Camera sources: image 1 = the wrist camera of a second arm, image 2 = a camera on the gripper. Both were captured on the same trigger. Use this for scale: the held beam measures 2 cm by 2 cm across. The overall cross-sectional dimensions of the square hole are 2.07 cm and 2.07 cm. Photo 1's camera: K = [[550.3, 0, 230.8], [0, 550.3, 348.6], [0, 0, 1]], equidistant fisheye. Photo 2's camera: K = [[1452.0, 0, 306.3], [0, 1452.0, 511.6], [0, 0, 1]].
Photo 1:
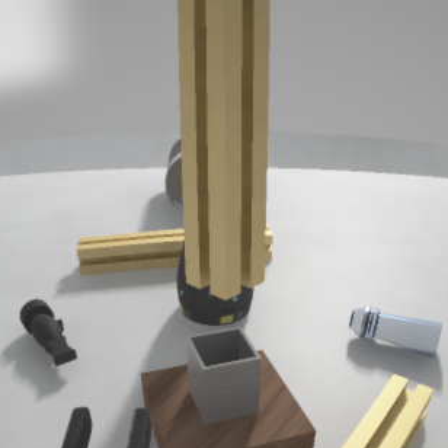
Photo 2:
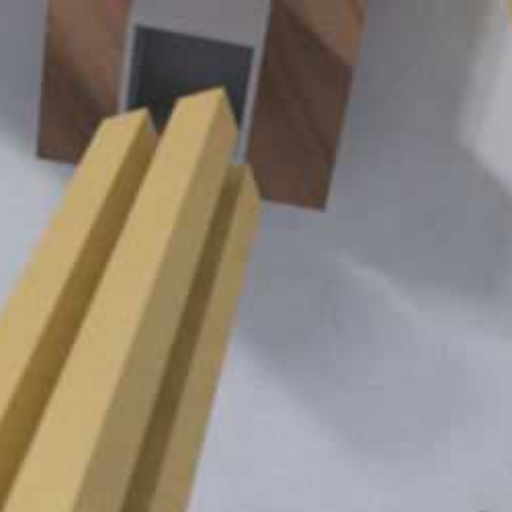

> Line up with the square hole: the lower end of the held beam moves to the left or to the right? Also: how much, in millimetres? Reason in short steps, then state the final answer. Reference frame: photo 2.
Tip at (184, 163), square hole at (187, 93)
Gap along the axis ≈ 30.1 mm
Pushed straight in, it lands at (201, 95)
Its miss has a component of 14.2 px to the right
Scale that way ≈ 5.75 px/mm
Offset = 14.2 / 5.75 = 2.5 mm
=> Left, 2.5 mm

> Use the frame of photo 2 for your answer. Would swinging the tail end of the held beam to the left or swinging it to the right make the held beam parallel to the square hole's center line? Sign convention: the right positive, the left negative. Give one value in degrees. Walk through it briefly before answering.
Tip at (184, 163)
50 mm back along its center line: (129, 307)
If it were straight, that would be at (145, 312)
The difference has a component of 16.9 px to the left
At about 7.69 px/mm, that's 16.9 / 7.69 = 2.2 mm
Its tail end leans asin(2.2 / 50) = 3° that way, so its tip points to the right
=> 3

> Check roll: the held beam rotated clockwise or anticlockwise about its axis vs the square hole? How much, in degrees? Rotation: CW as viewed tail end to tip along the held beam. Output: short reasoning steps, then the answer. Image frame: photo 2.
Across its tip, its midline runs from (125, 178) to (243, 147)
Matched to the square hole, that would run from (122, 150) to (245, 175)
So it's rolled about 27° anticlockwise
=> Anticlockwise, 27°

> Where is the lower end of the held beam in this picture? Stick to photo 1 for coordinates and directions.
(225, 282)

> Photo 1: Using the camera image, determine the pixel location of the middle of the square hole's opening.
(222, 346)

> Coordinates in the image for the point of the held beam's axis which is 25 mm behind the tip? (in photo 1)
(224, 216)

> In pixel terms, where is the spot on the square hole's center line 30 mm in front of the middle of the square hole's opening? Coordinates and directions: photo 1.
(222, 279)

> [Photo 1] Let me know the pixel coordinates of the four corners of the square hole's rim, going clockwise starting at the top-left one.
(190, 337), (238, 328), (256, 356), (205, 366)

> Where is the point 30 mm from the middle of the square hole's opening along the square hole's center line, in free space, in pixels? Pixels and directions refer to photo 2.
(168, 160)

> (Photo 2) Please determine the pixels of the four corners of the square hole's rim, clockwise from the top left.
(135, 24), (254, 47), (236, 159), (122, 138)

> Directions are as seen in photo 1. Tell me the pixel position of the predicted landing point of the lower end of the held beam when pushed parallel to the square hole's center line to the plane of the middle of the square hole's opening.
(225, 350)

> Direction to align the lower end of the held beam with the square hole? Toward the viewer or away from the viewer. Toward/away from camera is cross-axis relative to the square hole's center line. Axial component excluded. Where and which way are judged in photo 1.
Away

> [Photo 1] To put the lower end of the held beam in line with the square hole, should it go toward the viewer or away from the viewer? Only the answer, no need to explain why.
Away
